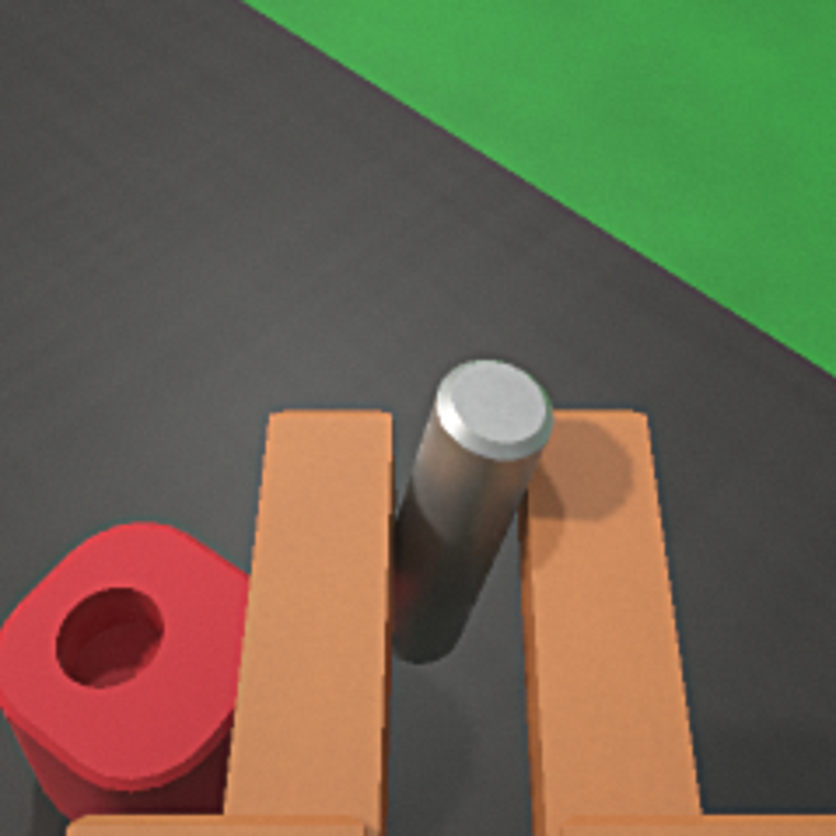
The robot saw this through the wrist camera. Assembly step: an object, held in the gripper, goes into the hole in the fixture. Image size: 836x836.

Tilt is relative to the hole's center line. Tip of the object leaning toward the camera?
No

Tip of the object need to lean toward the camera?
Yes

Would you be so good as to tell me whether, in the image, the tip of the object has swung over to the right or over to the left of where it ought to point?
It has swung 11° over to the left.

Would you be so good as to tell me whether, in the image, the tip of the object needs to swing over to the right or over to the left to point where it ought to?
It needs to swing 11° over to the right.

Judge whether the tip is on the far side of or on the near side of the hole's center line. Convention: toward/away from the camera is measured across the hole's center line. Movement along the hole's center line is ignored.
Near side

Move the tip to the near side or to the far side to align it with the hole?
Far side
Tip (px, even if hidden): [413, 621]
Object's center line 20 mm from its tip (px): [452, 521]
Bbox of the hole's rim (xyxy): [55, 587, 163, 688]
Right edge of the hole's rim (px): [163, 622]
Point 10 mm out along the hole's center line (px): [93, 590]
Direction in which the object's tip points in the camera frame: [-0.20, 0.72, 0.66]
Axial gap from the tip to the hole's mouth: 7.9 mm
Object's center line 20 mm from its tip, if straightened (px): [411, 517]
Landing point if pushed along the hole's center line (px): [414, 656]
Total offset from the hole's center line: 34.5 mm
